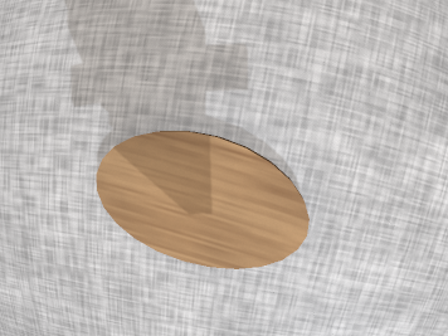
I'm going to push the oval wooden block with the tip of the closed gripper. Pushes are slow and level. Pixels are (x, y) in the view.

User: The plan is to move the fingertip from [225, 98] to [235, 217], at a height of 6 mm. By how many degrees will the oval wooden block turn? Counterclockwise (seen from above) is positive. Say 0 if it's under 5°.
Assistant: -34
